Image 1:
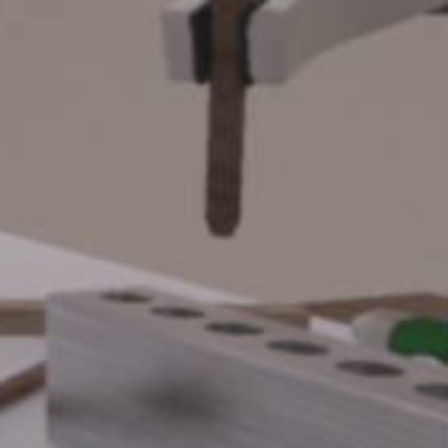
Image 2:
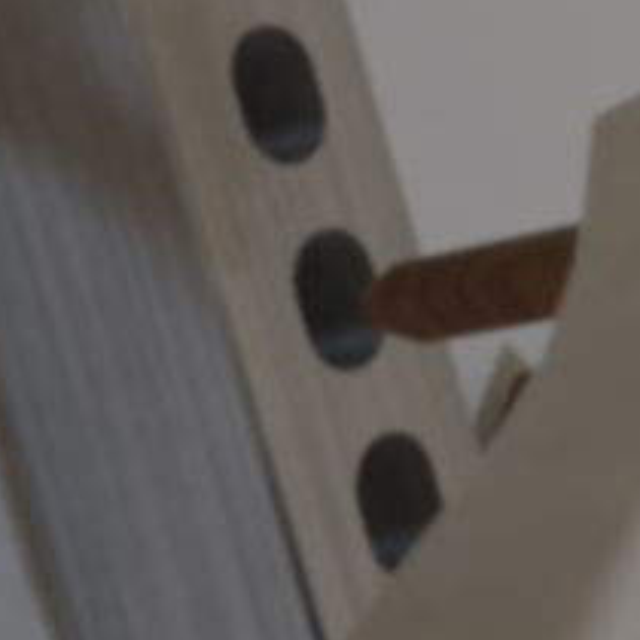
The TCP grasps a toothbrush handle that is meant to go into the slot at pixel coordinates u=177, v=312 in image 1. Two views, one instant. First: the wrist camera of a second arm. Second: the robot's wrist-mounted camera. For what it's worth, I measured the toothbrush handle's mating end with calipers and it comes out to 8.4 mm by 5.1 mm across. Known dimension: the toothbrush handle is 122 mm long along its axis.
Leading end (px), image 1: [221, 236]
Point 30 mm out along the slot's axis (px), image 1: [181, 176]
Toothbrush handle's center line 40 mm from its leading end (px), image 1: [228, 51]
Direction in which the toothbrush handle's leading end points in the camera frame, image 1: [-0.04, 0.96, 0.28]
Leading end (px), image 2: [380, 310]
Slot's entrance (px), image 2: [340, 299]
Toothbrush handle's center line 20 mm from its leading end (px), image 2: [550, 275]
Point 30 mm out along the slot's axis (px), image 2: [572, 249]
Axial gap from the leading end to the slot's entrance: 16 mm
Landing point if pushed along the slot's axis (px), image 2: [255, 335]
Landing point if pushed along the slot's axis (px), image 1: [219, 308]

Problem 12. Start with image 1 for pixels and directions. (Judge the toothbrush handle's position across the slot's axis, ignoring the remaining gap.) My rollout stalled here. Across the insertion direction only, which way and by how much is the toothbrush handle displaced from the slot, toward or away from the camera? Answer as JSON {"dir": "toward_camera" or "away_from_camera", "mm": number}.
{"dir": "away_from_camera", "mm": 7}

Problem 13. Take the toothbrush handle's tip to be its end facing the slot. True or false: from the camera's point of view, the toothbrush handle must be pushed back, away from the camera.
False

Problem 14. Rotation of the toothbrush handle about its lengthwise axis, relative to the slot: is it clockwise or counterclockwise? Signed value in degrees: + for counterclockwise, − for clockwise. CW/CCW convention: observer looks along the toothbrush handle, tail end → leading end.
32.8

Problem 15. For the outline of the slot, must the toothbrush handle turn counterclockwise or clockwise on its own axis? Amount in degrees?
Clockwise, 32.8 degrees
